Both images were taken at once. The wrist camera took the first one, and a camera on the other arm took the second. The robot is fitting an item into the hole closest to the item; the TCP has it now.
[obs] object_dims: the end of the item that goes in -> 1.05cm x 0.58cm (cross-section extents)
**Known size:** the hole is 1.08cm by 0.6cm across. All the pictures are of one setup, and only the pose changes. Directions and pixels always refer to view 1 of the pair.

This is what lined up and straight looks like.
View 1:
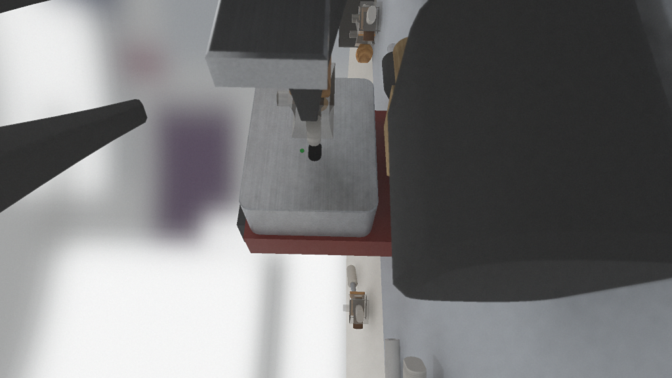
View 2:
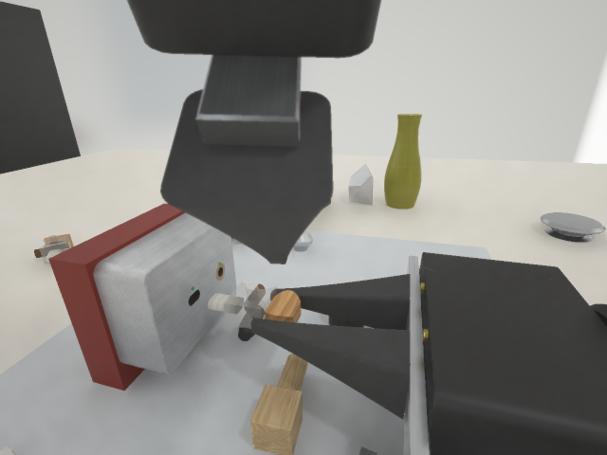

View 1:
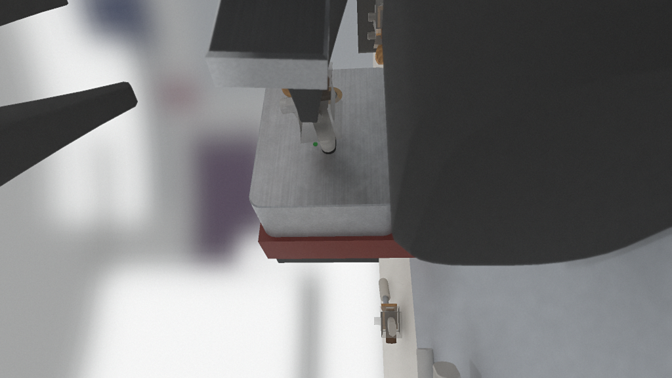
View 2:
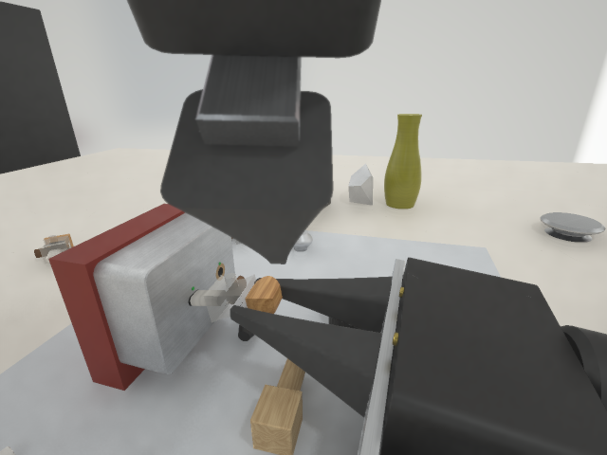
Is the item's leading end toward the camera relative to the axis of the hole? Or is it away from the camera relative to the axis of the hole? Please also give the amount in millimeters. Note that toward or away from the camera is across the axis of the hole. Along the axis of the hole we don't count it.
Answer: 0.0 mm
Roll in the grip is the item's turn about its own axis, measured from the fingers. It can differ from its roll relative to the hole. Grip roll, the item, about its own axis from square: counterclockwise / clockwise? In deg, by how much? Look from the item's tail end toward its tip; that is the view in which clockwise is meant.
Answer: Counterclockwise, 1°
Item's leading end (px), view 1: (328, 142)

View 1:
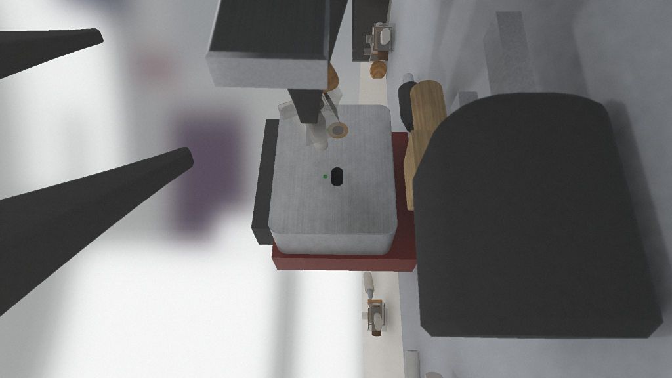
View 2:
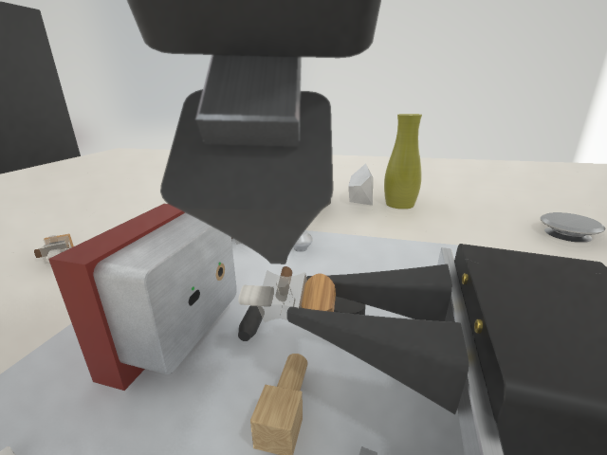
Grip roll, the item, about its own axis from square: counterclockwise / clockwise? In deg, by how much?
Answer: Counterclockwise, 24°
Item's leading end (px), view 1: (319, 142)
